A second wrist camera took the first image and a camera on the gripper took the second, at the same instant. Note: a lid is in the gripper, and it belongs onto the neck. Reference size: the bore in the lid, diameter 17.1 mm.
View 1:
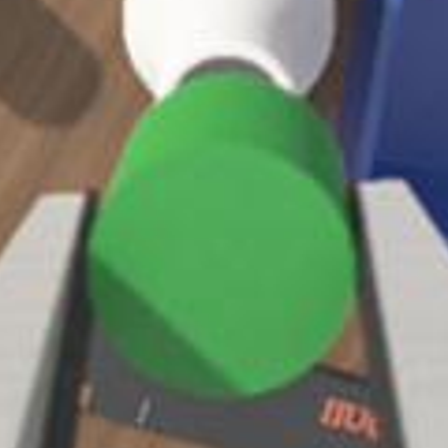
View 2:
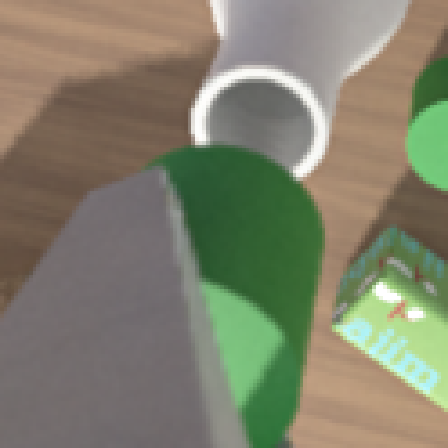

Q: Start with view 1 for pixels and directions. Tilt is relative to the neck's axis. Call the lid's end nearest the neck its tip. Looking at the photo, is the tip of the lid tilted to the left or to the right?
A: To the right.

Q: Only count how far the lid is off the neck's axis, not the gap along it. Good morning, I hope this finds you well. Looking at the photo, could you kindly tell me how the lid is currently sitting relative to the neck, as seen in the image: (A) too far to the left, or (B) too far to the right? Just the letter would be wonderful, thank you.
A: B
